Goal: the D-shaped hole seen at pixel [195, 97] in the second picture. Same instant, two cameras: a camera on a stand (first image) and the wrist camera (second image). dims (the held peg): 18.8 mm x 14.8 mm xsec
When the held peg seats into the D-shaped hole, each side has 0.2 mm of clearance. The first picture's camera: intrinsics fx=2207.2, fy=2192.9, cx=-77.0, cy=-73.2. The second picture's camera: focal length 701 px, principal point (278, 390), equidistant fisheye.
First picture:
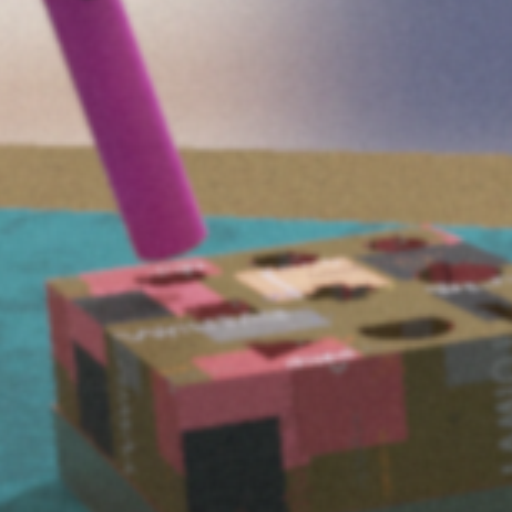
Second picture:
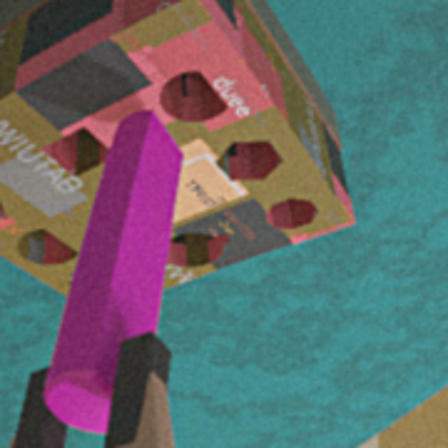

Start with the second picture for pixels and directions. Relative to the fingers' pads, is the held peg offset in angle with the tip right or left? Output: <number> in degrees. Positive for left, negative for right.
0
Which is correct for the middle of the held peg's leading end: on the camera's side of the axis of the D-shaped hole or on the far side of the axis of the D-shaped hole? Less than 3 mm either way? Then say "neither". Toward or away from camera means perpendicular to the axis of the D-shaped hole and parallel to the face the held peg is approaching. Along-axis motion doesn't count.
far side
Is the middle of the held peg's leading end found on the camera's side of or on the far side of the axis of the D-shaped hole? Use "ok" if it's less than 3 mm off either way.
far side
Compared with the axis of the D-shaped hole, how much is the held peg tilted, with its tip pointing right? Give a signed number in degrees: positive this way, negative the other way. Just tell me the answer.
7
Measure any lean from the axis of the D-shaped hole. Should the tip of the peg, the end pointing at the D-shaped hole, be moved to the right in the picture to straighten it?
No
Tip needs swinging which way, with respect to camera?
Toward the camera.
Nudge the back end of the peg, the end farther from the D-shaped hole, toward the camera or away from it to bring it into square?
Away from it
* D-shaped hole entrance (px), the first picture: (170, 277)
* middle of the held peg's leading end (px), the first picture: (172, 248)
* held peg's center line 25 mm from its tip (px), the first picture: (139, 157)
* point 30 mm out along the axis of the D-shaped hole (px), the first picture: (159, 162)
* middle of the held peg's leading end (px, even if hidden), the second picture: (151, 138)
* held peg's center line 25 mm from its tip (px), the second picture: (136, 200)
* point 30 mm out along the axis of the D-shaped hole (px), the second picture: (201, 185)
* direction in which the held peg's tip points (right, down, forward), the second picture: [0.00, -0.82, 0.58]
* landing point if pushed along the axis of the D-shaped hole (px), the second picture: (151, 110)
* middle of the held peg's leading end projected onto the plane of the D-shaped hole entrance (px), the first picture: (176, 288)
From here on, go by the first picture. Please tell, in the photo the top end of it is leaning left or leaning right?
left
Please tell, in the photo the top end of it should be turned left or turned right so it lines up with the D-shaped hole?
right
